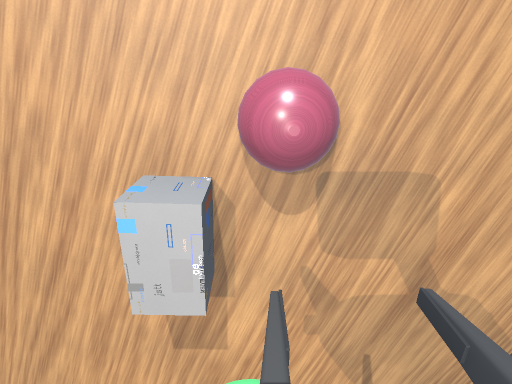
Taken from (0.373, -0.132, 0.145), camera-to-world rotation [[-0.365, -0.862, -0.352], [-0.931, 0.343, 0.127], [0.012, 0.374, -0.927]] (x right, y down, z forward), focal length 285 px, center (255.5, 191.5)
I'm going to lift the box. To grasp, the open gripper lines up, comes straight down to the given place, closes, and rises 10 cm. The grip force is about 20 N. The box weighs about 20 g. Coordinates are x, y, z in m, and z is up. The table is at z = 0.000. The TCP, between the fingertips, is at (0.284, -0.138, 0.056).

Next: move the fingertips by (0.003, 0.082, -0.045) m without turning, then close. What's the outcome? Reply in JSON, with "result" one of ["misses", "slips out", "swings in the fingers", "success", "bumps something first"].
{"result": "success"}

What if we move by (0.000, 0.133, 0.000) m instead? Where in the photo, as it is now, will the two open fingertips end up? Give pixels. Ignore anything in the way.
(5, 383) and (125, 381)

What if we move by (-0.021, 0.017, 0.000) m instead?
(260, 345) and (386, 343)
